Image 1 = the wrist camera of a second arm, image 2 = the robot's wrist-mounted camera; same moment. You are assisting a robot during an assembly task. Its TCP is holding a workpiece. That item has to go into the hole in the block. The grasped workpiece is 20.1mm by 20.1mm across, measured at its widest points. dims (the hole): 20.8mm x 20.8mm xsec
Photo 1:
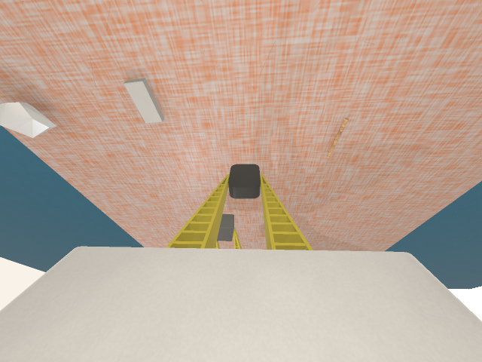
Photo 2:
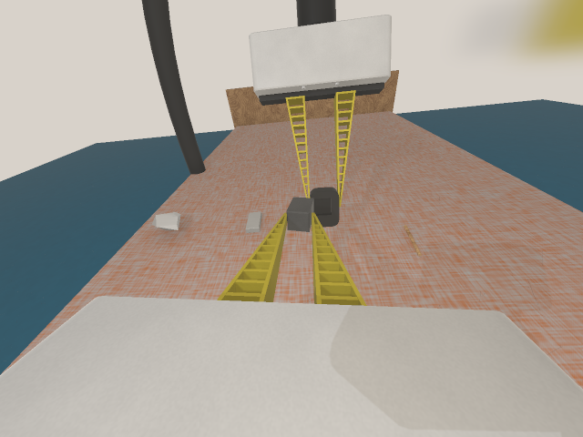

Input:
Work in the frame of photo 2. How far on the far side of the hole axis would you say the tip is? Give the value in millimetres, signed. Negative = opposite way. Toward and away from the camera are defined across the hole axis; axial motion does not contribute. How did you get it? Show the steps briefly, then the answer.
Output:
Photo 2: tip at [303, 206], hole at [322, 207]
Photo 1: tip at [225, 220], hole at [242, 188]
Let g be the gap along the axis, d the offset away from photo 2's camera, and s the offset to the right in photo 2
s ≈ -20.0 mm
In photo 2 it looks -4.1 mm out along the axis: 0.36 g + 0.93 d + 0.1 s = -4.1
In photo 1 it looks 37.3 mm out along the axis: 0.79 g - 0.61 d + 0.05 s = 37.3
Solving: g = 36.0 mm, d = -16.2 mm
=> -16.2
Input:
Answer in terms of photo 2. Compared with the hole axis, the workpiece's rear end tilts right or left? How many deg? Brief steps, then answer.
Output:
Tip at [303, 206]
30 mm back along its center line: [298, 221]
If it were straight, that would be at [303, 218]
The difference has a component of 5.5 px left
At about 1.14 px/mm, that's 5.5 / 1.14 = 4.8 mm
Its rear end leans asin(4.8 / 30) = 9° that way, so its tip points right
=> Left, 9°
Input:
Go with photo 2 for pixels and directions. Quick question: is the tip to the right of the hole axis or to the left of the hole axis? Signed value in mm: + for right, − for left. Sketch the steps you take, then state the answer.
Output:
Tip at [303, 206], hole at [322, 207]
Gap along the axis ≈ 36.1 mm
Pushed straight in, it lands at [304, 195]
Its miss has a component of 17.4 px left
Scale that way ≈ 0.87 px/mm
Offset = 17.4 / 0.87 = 20.0 mm
=> -20.0
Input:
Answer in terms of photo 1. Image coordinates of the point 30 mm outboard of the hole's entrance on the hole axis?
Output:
[243, 207]
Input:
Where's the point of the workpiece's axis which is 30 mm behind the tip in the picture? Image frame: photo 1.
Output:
[224, 233]
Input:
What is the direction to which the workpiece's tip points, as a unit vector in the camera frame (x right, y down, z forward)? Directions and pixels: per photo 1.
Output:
[0.12, -0.73, -0.67]
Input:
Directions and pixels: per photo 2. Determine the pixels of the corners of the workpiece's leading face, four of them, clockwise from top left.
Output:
[294, 197], [312, 198], [312, 215], [295, 213]
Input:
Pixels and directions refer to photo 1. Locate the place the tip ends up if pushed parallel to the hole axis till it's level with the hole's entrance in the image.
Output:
[222, 197]
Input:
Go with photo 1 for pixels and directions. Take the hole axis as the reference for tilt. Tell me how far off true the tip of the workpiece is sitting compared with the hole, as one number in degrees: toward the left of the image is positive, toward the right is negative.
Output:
-8°
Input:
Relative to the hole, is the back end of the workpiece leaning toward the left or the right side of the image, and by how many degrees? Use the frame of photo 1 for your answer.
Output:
Toward the left side, 8 degrees
